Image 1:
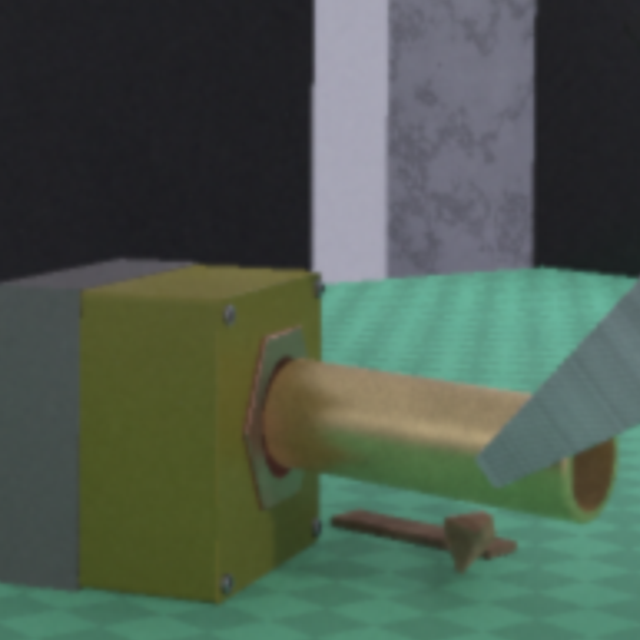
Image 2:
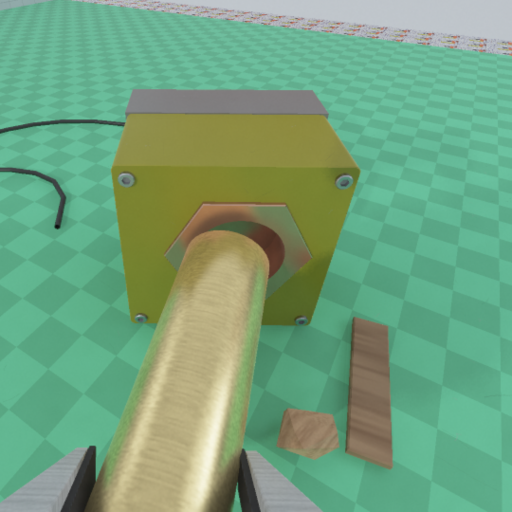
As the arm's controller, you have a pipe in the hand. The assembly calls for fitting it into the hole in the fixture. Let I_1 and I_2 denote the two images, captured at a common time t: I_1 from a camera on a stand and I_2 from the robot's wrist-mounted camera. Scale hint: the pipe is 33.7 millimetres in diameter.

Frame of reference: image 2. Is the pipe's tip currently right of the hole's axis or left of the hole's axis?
Left
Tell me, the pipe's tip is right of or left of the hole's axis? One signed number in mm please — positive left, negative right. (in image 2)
5
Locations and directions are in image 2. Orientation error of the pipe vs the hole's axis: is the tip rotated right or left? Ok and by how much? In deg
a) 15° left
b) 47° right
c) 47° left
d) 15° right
d
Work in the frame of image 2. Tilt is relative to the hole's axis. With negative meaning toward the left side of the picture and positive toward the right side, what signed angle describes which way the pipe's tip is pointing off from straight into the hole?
+15°
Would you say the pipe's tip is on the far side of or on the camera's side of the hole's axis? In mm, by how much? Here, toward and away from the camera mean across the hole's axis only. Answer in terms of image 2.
Camera's side, 3 mm
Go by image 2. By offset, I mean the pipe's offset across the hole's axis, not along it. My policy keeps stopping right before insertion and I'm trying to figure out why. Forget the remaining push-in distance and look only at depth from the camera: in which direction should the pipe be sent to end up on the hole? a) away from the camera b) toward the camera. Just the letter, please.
a
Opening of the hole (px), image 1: (283, 417)
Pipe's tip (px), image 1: (295, 412)
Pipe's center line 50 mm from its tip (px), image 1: (433, 437)
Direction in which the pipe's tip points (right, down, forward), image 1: [-0.79, -0.05, 0.61]
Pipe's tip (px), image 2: (226, 262)
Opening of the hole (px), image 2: (238, 257)
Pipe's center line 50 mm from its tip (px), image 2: (195, 376)
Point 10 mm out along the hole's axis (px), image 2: (240, 274)
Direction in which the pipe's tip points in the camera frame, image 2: [0.27, -0.62, 0.73]
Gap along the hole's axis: 6 mm
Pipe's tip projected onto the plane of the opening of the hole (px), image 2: (225, 252)
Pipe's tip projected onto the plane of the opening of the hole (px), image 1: (277, 411)
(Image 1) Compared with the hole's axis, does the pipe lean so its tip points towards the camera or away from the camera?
Away
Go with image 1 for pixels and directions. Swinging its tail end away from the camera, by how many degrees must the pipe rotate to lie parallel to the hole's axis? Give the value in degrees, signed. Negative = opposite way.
14
